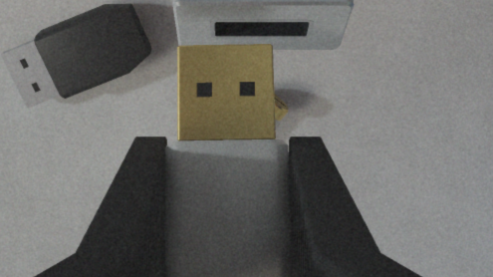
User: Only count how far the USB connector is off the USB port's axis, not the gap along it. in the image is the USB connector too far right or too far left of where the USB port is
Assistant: too far left
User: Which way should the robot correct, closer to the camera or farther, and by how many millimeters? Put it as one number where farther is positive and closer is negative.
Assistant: +1.1 mm
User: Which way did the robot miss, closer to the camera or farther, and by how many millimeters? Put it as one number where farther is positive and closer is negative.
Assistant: -1.1 mm
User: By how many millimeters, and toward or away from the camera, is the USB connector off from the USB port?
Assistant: 1.1 mm toward the camera.
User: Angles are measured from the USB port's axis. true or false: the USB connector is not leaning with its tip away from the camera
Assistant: true
